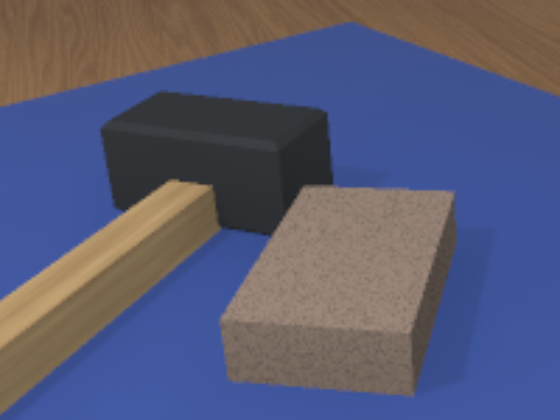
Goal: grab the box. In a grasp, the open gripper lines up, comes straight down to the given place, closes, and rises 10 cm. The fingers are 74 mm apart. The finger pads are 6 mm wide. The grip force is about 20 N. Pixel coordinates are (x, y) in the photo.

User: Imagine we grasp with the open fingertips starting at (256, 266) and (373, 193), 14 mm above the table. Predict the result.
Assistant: It slips out as the fingers close.
